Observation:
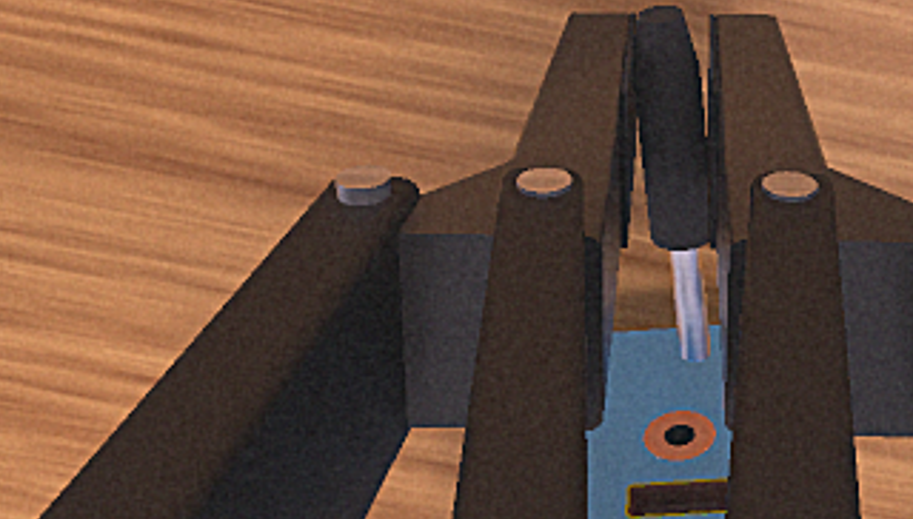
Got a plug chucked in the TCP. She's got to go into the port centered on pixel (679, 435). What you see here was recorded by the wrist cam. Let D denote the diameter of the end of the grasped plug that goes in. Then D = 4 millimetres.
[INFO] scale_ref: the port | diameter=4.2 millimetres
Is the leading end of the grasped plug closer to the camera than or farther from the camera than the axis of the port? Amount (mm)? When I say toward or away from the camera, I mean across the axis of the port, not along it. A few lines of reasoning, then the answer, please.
Tip at [695, 355], port at [679, 435]
Gap along the axis ≈ 14.3 mm
Pushed straight in, it lands at [705, 446]
Its miss has a component of 14.4 px closer to the camera
Scale that way ≈ 5.18 px/mm
Offset = 14.4 / 5.18 = 2.8 mm
=> 2.8 mm closer
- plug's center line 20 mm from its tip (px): [681, 218]
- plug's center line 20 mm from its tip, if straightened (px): [681, 218]
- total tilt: 0°
